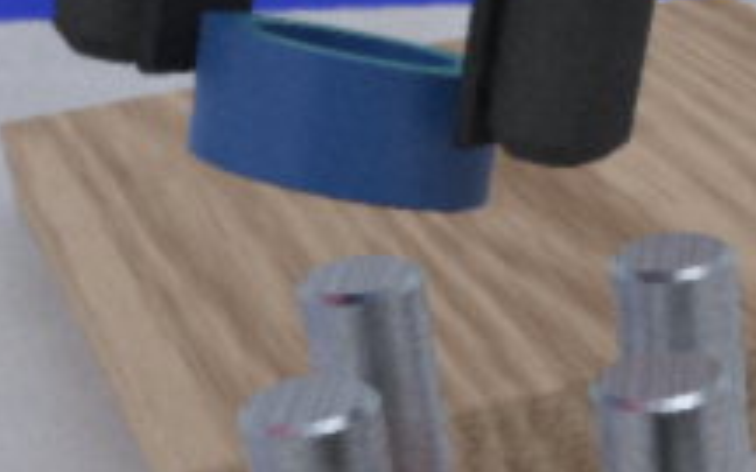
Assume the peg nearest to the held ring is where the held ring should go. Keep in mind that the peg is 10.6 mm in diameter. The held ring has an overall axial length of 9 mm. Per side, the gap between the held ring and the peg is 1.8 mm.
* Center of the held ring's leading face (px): (339, 177)
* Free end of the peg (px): (307, 399)
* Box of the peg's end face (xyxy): [244, 374, 370, 425]
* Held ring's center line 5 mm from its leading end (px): (348, 106)
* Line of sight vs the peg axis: 68°
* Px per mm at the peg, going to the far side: 5.2
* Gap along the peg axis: 14.5 mm
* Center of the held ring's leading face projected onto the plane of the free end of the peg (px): (371, 364)
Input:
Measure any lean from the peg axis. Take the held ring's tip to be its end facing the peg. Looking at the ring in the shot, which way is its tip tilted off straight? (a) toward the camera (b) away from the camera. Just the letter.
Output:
a
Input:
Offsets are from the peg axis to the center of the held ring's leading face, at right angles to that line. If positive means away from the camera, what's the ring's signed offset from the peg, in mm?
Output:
+4.9 mm
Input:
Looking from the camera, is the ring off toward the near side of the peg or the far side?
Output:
Far side
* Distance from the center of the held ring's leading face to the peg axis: 7.1 mm
